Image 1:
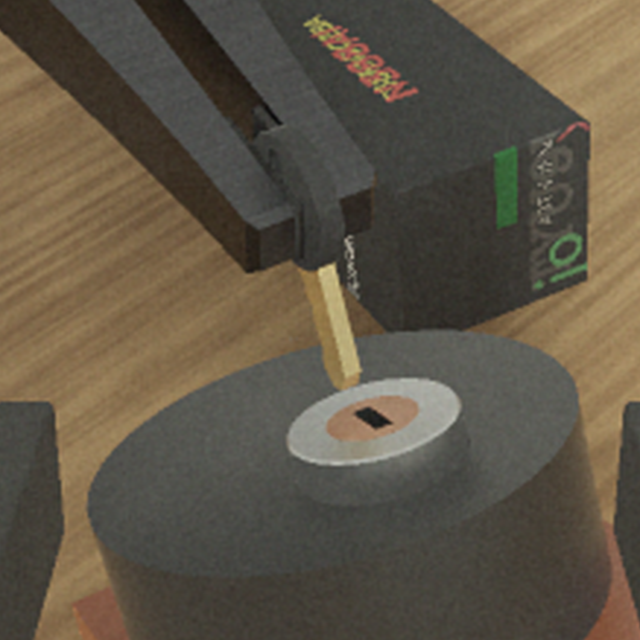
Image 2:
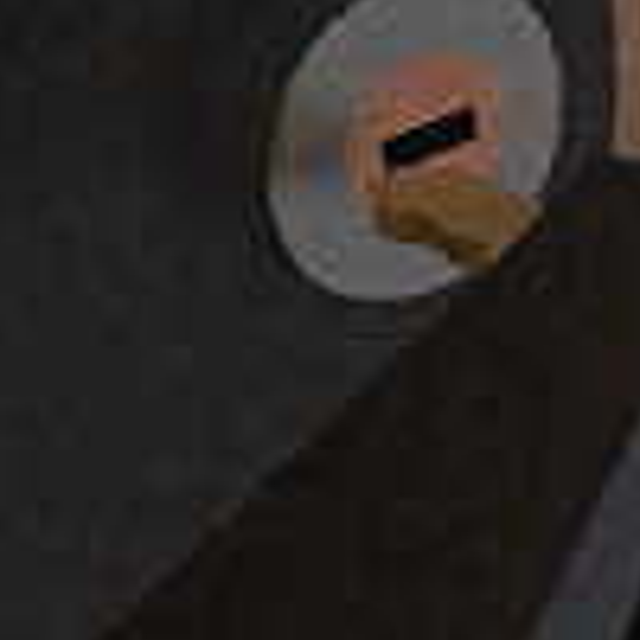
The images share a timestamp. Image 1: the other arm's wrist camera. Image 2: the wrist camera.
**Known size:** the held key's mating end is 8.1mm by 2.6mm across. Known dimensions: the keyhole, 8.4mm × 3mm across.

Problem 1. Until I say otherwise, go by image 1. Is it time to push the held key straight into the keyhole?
Not yet. Move the held key 2.6 mm right and 6.2 mm closer to the camera. Then guide it straight in.
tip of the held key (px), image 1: (345, 385)
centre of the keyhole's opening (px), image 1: (372, 418)
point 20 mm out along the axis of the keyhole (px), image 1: (341, 294)
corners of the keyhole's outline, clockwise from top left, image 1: (351, 413), (368, 406), (394, 422), (376, 430)
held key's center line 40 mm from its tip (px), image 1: (280, 133)
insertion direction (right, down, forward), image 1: [0.23, 0.90, 0.38]
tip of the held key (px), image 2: (384, 190)
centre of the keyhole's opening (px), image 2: (430, 139)
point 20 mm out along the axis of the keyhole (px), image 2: (620, 224)
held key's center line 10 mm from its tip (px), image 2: (479, 234)
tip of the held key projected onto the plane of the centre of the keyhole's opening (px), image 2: (353, 175)
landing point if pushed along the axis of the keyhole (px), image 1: (350, 405)
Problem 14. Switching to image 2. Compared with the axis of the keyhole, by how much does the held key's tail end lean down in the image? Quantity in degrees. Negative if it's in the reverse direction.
0
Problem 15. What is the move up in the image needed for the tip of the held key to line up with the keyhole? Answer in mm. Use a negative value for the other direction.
+4.7
